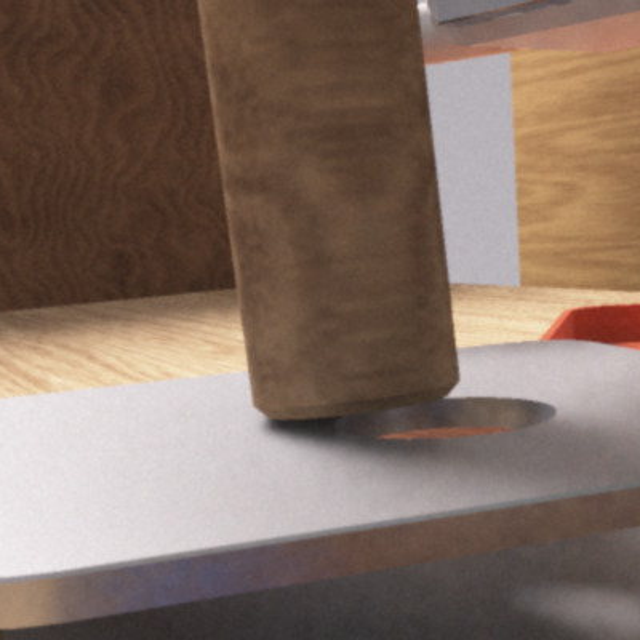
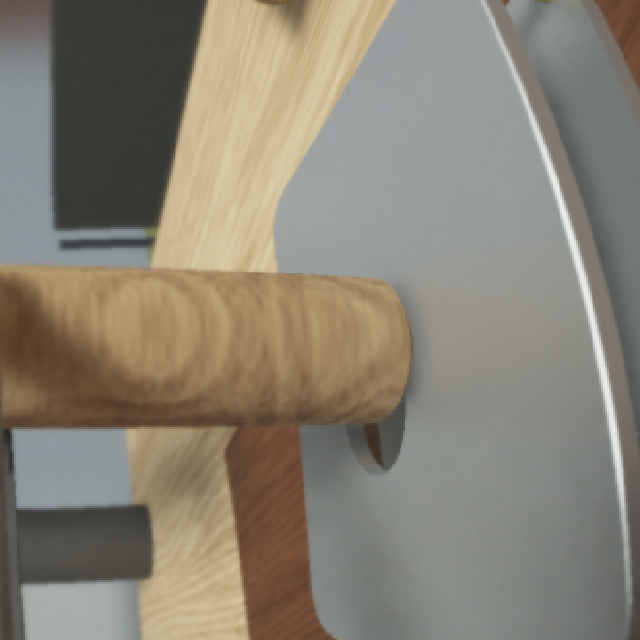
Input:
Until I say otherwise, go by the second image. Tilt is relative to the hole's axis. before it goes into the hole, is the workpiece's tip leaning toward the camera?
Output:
no
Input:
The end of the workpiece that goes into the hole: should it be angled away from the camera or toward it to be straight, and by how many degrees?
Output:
Toward the camera, 4.8°
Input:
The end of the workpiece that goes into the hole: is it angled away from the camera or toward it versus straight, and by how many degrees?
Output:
Away from the camera, 4.8°
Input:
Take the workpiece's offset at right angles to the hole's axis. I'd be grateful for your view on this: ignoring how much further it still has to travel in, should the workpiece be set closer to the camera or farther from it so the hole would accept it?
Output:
farther
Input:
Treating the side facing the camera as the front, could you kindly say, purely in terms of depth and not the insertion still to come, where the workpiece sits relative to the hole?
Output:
In front of it
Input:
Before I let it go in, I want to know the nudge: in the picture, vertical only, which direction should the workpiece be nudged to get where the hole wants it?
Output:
Down
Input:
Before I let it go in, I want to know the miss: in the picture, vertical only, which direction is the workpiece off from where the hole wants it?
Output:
Up
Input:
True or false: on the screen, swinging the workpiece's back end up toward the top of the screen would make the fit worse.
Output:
True
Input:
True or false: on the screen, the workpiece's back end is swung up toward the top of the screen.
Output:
True
